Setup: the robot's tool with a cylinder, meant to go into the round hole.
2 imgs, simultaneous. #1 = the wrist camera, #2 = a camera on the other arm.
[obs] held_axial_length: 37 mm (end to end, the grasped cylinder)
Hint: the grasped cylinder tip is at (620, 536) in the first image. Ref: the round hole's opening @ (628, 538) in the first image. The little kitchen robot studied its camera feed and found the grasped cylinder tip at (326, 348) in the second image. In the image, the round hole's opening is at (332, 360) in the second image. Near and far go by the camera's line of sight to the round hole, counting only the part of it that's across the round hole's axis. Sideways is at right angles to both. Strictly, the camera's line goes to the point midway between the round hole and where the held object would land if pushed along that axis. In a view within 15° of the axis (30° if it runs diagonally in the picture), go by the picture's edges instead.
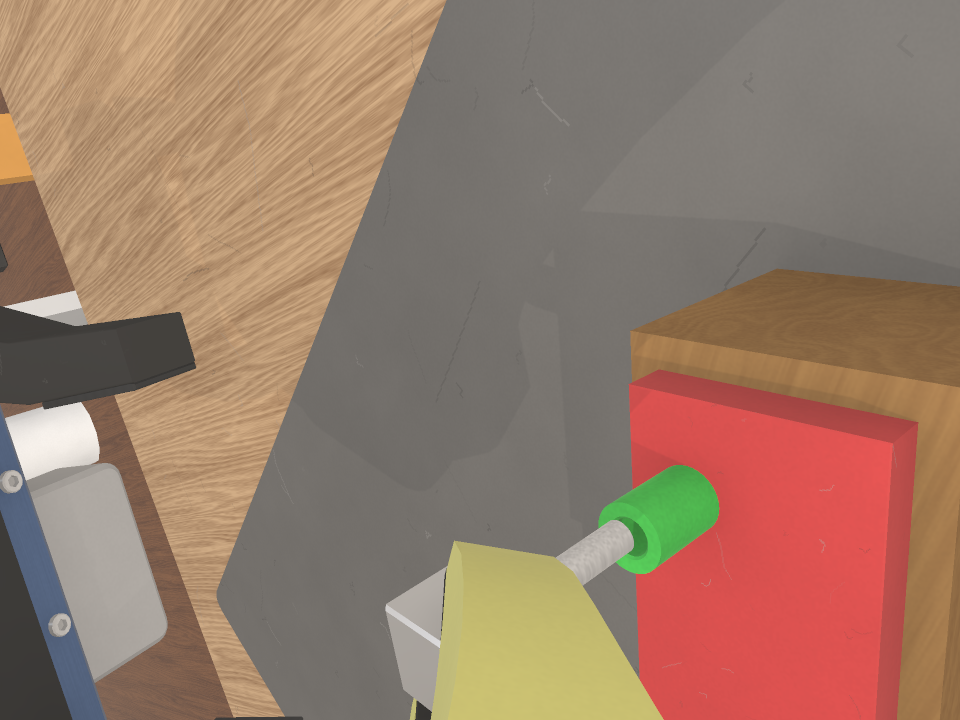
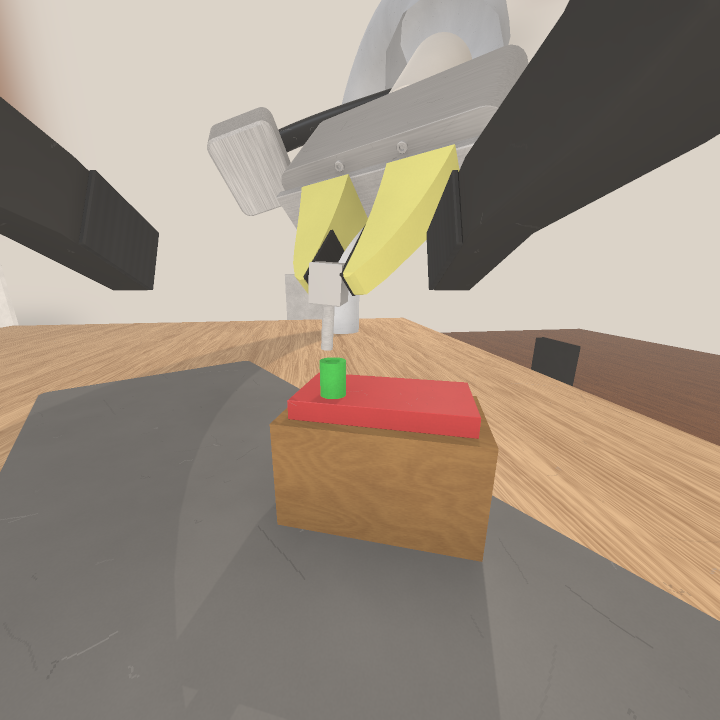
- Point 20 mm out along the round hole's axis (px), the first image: (542, 596)
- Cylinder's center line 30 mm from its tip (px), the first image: (468, 642)
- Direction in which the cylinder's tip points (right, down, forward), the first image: [0.74, -0.34, 0.57]
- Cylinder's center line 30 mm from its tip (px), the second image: (329, 280)
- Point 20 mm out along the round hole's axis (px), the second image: (331, 315)
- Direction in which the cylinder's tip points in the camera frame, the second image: [-0.06, 0.93, 0.35]
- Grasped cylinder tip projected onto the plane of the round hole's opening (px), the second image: (327, 358)
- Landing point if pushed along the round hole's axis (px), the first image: (639, 523)
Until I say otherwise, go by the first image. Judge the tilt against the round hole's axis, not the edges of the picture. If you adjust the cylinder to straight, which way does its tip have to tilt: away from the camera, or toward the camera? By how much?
Away from the camera, 5.9 degrees
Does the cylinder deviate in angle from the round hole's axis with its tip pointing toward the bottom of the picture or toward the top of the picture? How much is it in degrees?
Up, 1.0°
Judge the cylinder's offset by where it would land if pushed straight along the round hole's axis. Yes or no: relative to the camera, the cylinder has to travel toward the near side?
No
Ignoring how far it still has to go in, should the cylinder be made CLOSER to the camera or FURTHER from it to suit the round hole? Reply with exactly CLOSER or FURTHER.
FURTHER
